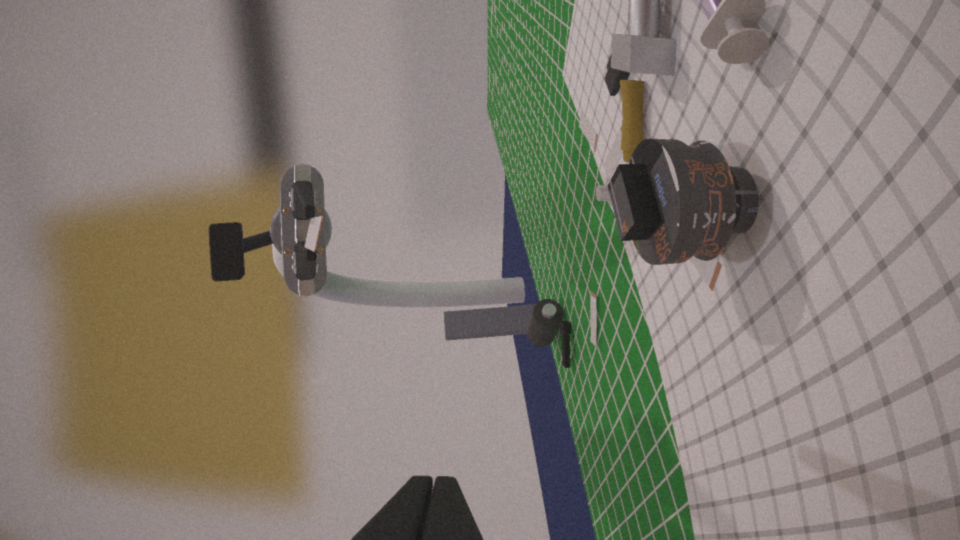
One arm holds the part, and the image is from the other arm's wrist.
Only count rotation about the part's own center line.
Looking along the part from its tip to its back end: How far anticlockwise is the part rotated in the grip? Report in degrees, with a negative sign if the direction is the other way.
-15

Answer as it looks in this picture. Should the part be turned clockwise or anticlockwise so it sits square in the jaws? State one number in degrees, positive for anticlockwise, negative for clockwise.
15

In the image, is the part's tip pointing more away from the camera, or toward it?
Toward

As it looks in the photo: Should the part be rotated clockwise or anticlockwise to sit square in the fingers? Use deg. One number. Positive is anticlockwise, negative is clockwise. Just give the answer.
15
